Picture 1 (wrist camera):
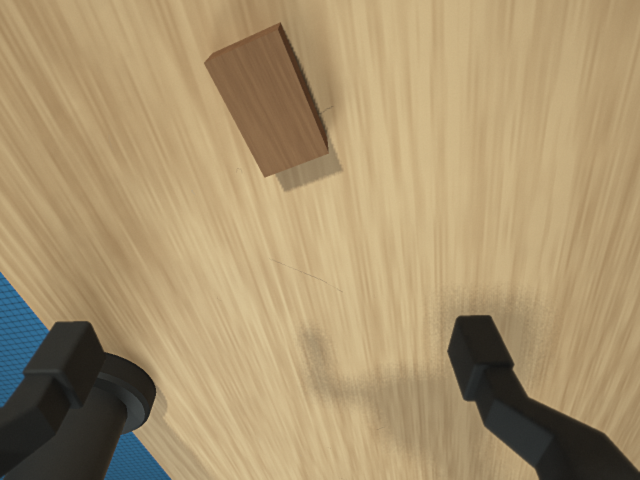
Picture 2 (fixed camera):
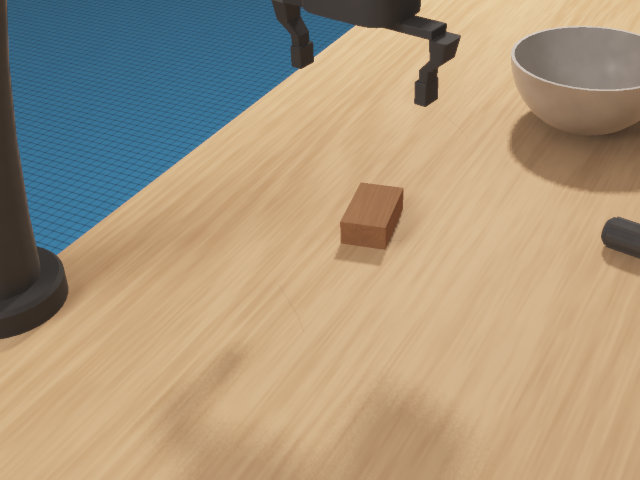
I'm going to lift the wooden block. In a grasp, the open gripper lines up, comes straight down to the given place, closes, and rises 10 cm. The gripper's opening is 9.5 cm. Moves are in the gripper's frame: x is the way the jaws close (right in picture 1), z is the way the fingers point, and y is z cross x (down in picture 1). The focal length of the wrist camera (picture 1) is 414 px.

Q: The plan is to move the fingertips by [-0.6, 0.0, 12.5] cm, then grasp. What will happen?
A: It's held firmly, and lifts cleanly.

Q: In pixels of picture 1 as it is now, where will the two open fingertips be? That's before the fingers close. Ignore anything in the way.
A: [188, 150] and [372, 148]
